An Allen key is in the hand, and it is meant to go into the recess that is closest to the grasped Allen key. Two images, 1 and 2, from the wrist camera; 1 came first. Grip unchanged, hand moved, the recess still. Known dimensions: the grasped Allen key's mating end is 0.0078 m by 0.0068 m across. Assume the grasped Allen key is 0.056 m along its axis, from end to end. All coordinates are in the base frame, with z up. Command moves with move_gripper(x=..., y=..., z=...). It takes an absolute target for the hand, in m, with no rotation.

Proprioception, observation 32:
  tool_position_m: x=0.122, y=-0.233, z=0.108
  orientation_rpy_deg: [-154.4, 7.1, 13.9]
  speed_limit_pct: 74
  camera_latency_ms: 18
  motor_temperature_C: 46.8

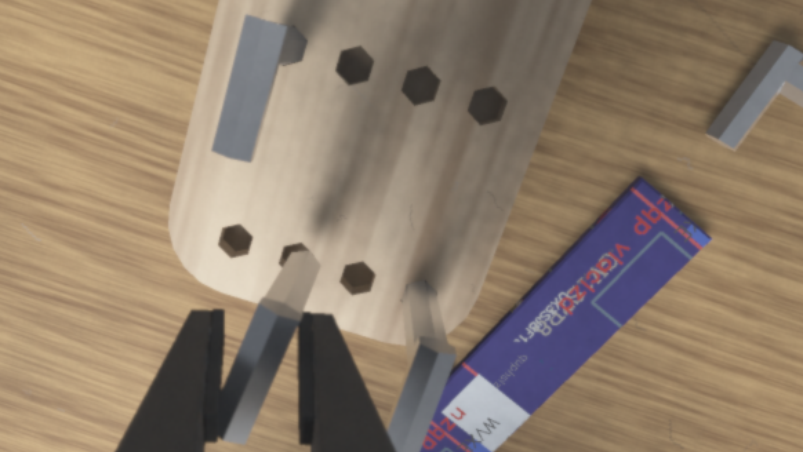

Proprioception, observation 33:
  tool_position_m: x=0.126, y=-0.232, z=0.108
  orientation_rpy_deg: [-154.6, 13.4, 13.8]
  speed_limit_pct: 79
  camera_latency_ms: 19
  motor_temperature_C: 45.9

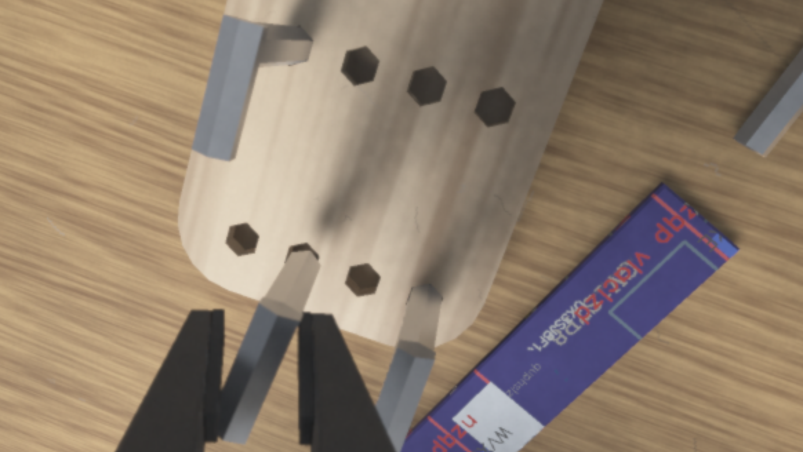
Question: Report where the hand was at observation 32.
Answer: x=0.122, y=-0.233, z=0.108
